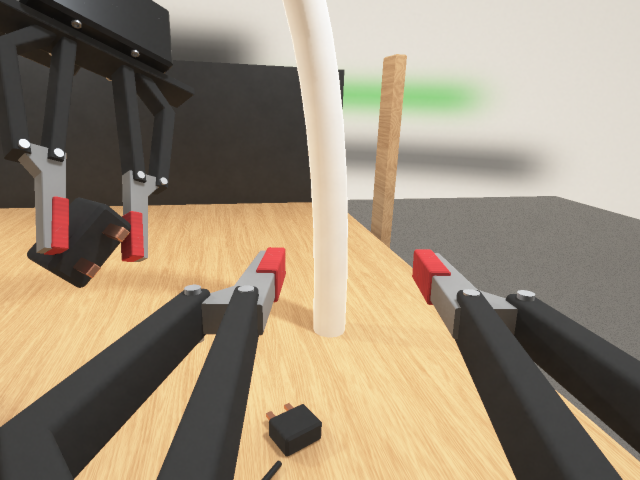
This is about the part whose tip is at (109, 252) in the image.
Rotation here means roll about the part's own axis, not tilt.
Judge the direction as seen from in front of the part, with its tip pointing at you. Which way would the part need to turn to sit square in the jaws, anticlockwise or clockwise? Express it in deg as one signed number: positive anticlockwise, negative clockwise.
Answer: 28
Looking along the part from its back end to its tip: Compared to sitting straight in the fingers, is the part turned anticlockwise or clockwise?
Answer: anticlockwise
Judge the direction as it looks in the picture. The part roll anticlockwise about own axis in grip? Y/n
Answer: no
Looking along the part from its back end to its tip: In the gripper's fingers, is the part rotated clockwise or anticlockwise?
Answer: anticlockwise
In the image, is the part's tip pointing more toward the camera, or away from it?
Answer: toward
